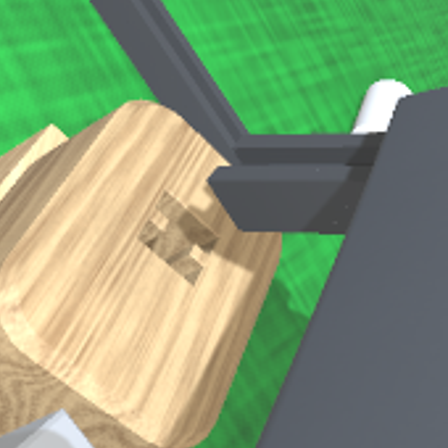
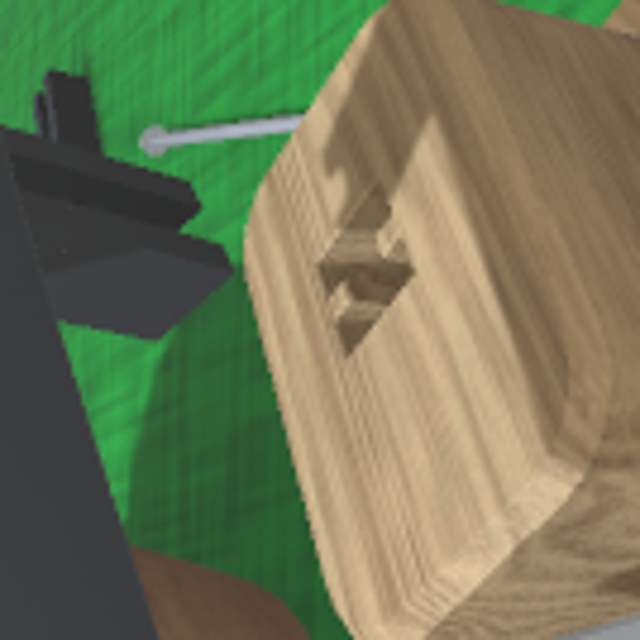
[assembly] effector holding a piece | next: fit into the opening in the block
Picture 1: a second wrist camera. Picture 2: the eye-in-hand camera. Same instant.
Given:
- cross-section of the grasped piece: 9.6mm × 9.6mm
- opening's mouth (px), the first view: [181, 237]
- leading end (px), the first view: [238, 183]
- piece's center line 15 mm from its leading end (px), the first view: [327, 183]
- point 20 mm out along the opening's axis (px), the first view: [280, 184]
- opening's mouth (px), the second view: [360, 267]
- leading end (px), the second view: [176, 262]
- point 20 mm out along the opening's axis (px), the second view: [138, 222]
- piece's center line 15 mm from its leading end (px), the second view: [43, 228]
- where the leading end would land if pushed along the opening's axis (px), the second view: [342, 295]
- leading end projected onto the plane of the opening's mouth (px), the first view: [164, 223]

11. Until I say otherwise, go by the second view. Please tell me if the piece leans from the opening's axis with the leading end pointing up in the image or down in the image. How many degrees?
down, 2 degrees

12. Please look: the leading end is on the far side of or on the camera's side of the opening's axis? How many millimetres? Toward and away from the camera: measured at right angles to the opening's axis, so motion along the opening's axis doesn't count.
far side, 2 mm

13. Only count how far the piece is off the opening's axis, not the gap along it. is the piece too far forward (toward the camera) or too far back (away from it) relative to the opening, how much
too far back, 2 mm

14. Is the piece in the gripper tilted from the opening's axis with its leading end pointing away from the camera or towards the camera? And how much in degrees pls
away, 23 degrees

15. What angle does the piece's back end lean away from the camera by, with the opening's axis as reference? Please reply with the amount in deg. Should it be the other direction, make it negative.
-23

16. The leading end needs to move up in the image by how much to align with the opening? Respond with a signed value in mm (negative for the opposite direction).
3

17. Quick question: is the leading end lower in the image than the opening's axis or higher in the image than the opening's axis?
lower

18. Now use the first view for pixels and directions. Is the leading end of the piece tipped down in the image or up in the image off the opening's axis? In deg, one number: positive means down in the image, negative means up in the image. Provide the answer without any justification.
-22

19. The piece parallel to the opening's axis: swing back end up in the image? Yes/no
yes
